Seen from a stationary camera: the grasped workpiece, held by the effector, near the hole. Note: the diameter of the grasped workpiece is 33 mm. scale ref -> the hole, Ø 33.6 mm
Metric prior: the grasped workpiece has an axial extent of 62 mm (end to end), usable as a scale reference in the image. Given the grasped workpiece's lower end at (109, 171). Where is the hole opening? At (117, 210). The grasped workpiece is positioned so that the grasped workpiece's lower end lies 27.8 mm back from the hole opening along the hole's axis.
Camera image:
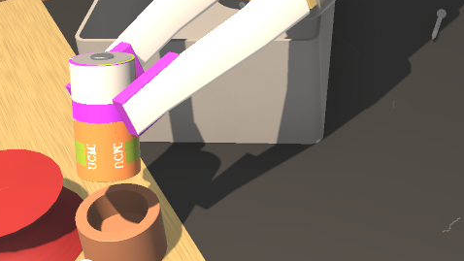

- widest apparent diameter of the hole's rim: 63 px
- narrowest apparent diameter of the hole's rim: 41 px
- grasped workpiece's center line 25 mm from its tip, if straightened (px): (100, 134)
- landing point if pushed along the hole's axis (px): (118, 211)
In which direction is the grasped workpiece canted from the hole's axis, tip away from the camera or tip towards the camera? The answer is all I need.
towards
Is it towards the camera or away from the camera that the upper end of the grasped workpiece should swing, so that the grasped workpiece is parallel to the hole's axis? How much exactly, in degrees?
19 degrees towards
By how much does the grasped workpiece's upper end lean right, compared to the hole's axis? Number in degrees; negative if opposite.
8
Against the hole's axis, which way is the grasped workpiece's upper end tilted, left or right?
right
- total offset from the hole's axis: 0.3 mm
